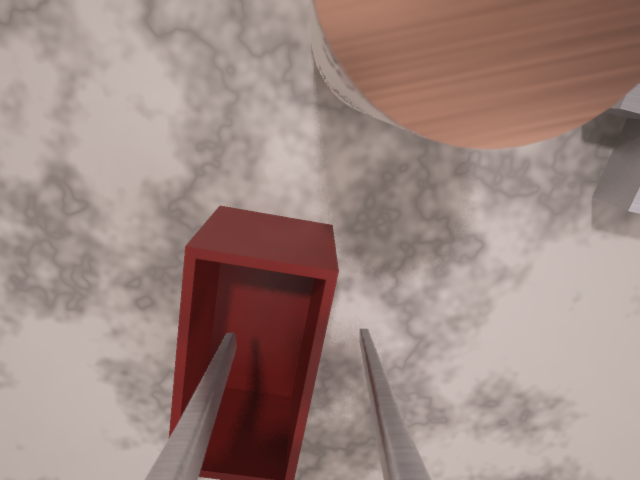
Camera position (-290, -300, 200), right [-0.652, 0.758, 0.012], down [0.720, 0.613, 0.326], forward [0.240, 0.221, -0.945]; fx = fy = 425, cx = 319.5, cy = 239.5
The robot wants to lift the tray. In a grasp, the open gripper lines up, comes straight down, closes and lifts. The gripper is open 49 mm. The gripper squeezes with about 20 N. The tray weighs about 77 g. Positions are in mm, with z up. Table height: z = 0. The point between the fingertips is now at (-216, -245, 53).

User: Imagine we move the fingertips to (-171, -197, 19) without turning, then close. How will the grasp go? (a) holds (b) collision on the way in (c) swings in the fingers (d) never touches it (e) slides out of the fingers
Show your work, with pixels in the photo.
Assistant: Open fingertips: (270, 412) and (364, 409)
Their height above the table: 19 mm
Way in: a finger hits the tray at (256, 479).
Answer: b

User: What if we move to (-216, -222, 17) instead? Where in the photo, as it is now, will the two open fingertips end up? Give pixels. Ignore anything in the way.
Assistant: (286, 325) and (386, 321)

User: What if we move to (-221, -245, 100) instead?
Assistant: (219, 416) and (388, 410)
